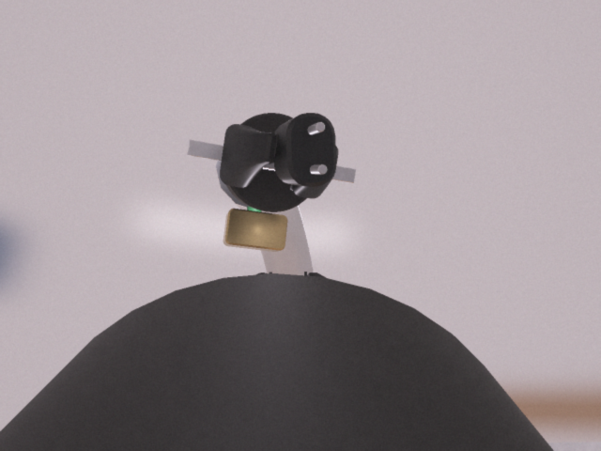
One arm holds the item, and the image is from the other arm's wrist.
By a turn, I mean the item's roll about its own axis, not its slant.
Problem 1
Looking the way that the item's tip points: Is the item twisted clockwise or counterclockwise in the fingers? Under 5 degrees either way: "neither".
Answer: Clockwise
